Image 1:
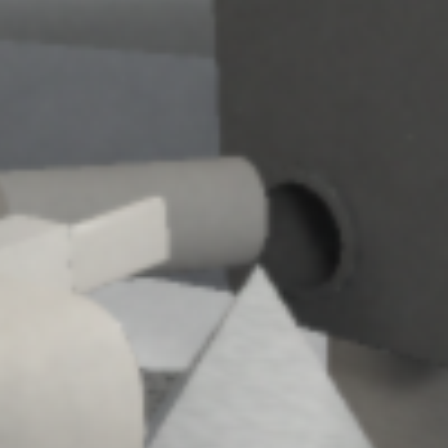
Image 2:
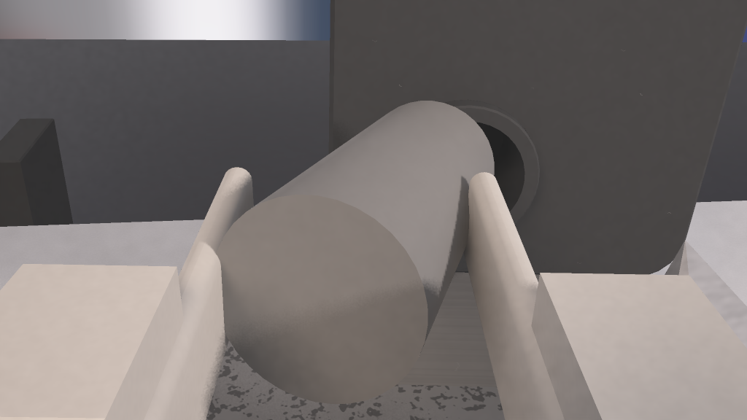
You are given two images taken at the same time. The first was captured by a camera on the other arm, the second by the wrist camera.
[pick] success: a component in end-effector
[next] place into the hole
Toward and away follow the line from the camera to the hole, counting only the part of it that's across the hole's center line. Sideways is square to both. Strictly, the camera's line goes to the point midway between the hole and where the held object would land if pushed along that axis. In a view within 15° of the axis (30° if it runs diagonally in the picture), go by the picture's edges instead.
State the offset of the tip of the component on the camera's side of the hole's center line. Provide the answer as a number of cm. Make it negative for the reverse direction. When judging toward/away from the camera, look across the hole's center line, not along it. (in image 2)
1.00
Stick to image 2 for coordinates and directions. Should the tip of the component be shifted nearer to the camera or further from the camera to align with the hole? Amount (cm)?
Further, 1.00 cm
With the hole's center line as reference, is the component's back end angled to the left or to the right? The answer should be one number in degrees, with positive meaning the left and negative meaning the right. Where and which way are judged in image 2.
14
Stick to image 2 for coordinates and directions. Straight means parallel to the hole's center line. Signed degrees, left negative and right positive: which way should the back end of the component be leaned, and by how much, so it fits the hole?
+14°
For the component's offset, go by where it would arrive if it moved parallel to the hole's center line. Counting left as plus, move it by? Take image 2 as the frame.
-6.2 mm
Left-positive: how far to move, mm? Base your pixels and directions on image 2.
-6.2 mm
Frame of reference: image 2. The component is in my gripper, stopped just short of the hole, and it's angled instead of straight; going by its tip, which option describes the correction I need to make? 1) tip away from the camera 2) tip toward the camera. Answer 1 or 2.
2
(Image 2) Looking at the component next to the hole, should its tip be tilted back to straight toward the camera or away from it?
Its tip should be tilted back toward the camera.
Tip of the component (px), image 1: (238, 211)
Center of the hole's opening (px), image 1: (298, 235)
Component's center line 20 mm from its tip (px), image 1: (162, 218)
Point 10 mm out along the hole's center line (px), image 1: (271, 247)
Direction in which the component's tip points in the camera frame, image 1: [0.80, 0.00, 0.60]
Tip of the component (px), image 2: (427, 166)
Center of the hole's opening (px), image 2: (462, 180)
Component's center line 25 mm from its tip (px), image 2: (395, 206)
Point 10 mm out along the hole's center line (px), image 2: (469, 200)
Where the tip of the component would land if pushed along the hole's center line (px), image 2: (423, 145)
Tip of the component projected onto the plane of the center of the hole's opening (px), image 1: (268, 199)
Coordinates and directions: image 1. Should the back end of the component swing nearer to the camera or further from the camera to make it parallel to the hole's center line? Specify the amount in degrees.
Nearer, 12 degrees
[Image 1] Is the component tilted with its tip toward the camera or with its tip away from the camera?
It's tilted 12° with its tip toward the camera.
